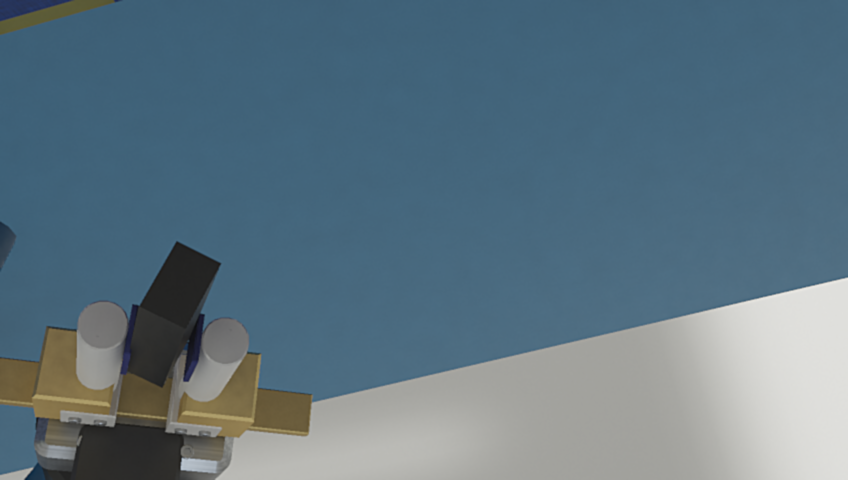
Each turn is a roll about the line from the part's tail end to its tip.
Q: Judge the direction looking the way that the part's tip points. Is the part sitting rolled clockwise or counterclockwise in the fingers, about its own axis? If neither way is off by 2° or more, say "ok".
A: counterclockwise
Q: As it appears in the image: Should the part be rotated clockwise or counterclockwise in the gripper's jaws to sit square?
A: counterclockwise
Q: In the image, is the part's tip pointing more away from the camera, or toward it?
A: toward
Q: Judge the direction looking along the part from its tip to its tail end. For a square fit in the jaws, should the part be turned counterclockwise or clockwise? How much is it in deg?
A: counterclockwise, 19°
